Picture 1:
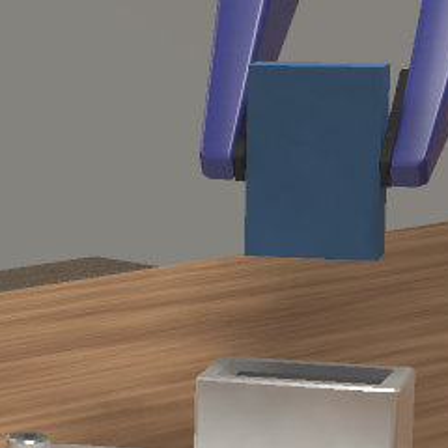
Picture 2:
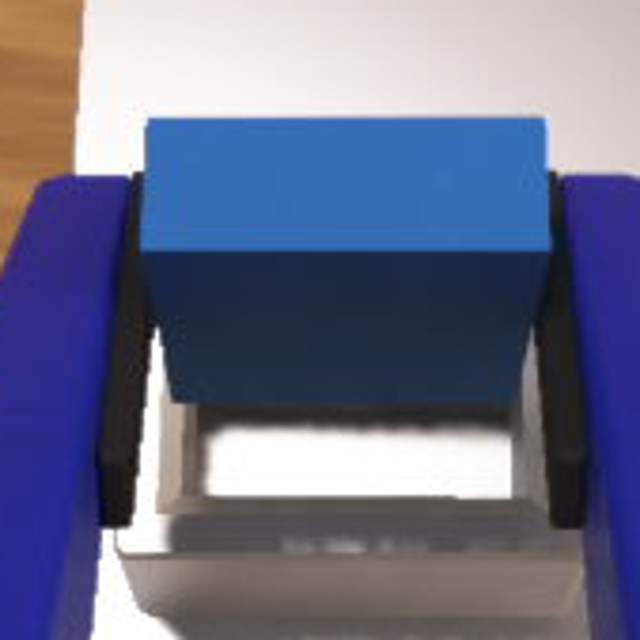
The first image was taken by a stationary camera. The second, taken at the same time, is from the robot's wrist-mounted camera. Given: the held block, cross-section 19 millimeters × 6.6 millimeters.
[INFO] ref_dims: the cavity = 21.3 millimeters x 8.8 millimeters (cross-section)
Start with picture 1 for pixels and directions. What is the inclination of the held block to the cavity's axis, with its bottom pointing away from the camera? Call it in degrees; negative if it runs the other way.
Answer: 0
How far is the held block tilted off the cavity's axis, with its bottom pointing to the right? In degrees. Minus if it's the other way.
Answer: 0
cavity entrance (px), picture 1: [306, 372]
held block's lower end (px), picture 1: [314, 255]
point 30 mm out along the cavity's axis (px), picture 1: [313, 165]
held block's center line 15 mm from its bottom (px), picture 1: [316, 150]
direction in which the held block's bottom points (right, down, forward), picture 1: [0.01, 0.97, 0.23]
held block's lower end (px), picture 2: [343, 345]
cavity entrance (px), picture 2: [353, 418]
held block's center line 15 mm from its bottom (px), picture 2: [344, 263]
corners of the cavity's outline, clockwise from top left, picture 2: [184, 346], [522, 347], [527, 491], [179, 490]
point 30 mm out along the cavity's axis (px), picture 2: [353, 271]
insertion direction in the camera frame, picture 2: [0.00, 0.48, 0.88]
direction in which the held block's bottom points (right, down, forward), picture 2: [-0.01, 0.48, 0.87]
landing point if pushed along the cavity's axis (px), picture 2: [344, 422]
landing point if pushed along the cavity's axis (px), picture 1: [310, 371]
